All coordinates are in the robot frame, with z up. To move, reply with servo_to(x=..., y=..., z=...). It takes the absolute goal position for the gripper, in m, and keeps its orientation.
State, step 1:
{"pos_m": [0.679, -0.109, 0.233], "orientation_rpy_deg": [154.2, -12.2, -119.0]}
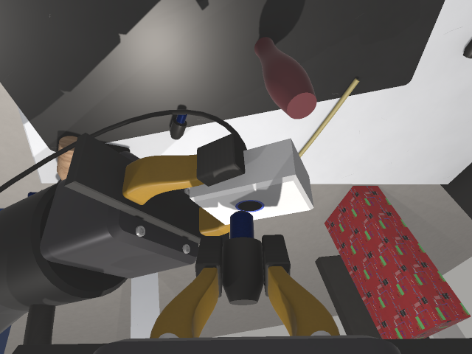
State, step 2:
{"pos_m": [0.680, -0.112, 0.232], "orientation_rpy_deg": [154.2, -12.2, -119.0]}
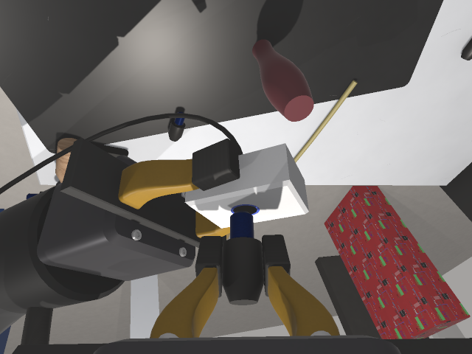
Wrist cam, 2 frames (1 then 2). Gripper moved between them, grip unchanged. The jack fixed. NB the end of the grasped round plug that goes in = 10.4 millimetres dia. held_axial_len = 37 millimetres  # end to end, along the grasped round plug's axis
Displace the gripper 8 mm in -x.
servo_to(x=0.672, y=-0.112, z=0.232)
